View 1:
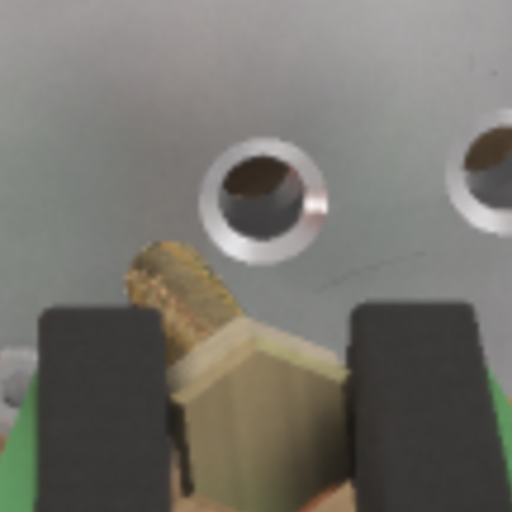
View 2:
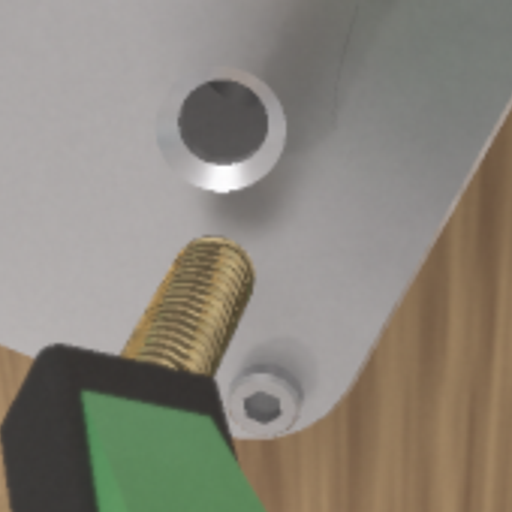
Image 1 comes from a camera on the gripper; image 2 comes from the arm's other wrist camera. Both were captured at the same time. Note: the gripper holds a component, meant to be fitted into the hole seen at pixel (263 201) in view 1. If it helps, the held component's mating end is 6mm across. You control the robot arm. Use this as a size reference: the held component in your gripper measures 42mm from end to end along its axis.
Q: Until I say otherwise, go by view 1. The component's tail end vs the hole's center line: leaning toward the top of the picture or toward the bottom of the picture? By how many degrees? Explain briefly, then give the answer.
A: Tip at [167, 281]
30 mm back along its center line: [233, 384]
If it were straight, that would be at [182, 413]
The difference has a component of 28.0 px toward the top of the picture
At about 17.19 px/mm, that's 28.0 / 17.19 = 1.6 mm
Its tail end leans asin(1.6 / 30) = 3° that way, so its tip points toward the bottom of the picture
=> Up, 3°
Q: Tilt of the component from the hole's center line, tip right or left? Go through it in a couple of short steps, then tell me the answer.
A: Tip at [167, 281]
30 mm back along its center line: [233, 384]
If it were straight, that would be at [182, 413]
The difference has a component of 50.8 px right
At about 17.9 px/mm, that's 50.8 / 17.9 = 2.8 mm
Its tail end leans asin(2.8 / 30) = 5° that way, so its tip points left
=> Left
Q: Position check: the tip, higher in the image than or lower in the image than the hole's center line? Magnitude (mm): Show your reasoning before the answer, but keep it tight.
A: Tip at [167, 281], hole at [263, 201]
Gap along the axis ≈ 5.2 mm
Pushed straight in, it lands at [165, 263]
Its miss has a component of 61.9 px toward the bottom of the picture
Scale that way ≈ 13.88 px/mm
Offset = 61.9 / 13.88 = 4.5 mm
=> Lower, 4.5 mm
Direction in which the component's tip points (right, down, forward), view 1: [-0.09, -0.15, 0.98]
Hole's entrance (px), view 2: [219, 130]
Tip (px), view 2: [214, 274]
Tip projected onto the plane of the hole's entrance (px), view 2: [228, 238]
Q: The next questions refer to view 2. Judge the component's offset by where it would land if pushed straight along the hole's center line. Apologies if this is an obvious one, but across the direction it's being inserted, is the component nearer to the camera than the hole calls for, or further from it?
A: further
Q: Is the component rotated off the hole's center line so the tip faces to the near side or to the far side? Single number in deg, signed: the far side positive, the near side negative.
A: 6
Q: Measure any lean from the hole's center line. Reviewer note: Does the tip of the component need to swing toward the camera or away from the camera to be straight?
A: The tip needs to swing 6° toward the camera.
